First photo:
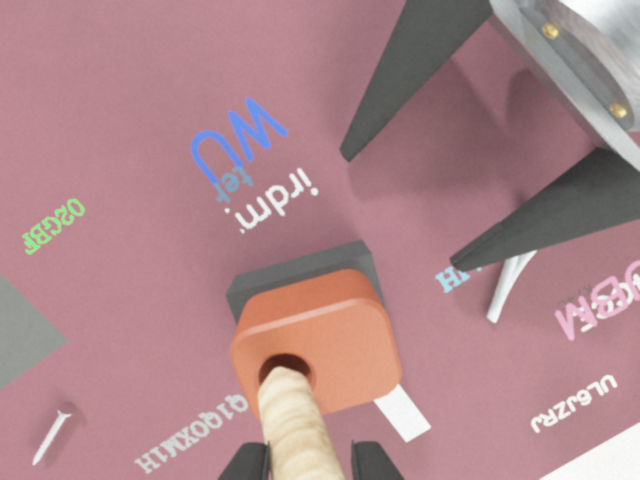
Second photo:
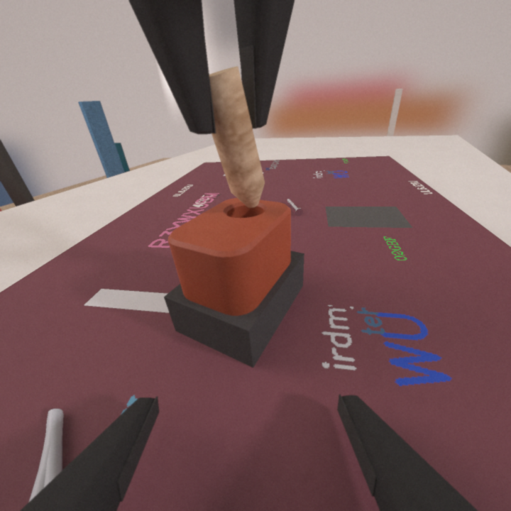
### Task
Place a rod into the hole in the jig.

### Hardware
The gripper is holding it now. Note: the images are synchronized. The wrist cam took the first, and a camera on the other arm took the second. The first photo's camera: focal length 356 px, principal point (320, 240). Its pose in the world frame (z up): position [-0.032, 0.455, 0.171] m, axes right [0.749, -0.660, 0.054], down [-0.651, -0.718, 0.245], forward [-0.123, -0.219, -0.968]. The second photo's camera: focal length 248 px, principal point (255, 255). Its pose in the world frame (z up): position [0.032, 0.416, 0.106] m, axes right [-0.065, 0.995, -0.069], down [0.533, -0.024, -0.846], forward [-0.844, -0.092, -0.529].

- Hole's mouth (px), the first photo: (284, 379)
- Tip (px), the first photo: (278, 374)
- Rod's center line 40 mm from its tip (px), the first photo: (306, 473)
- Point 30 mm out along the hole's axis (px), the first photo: (280, 447)
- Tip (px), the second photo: (252, 204)
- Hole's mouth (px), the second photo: (245, 209)
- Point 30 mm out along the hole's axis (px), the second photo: (239, 146)
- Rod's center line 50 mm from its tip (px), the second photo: (220, 89)
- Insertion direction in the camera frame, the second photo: [0.07, 0.85, 0.53]
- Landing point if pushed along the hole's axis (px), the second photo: (253, 209)
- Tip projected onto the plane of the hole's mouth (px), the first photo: (279, 370)

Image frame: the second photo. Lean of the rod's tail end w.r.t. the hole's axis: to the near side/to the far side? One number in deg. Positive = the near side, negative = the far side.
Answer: 8.1

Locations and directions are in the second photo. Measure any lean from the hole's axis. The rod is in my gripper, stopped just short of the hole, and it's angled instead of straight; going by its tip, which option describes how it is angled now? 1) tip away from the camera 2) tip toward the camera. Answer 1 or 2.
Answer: 1

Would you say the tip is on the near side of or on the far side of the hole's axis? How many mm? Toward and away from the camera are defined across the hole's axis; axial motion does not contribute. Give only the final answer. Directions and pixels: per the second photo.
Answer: Near side, 1.7 mm

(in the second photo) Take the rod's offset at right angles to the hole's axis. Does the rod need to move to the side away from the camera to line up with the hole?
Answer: Yes

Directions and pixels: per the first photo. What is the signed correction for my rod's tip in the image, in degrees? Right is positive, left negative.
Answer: 13.1°

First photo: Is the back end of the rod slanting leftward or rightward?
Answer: It slants rightward.
